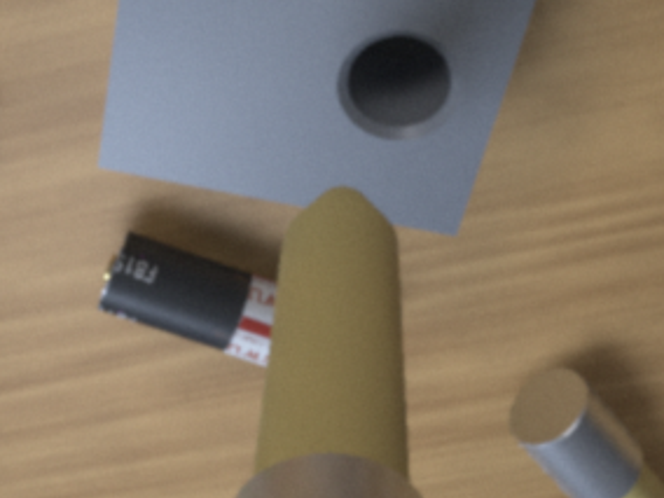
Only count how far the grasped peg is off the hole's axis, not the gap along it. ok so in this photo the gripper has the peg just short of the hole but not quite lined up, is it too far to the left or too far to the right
too far to the left
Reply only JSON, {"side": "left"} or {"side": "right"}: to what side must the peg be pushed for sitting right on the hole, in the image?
{"side": "right"}
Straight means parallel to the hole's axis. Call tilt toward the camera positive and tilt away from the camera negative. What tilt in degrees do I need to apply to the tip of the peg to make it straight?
+2°
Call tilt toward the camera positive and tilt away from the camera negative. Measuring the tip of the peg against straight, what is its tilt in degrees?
-2°
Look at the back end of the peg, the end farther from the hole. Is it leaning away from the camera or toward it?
Toward it
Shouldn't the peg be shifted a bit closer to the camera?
Yes
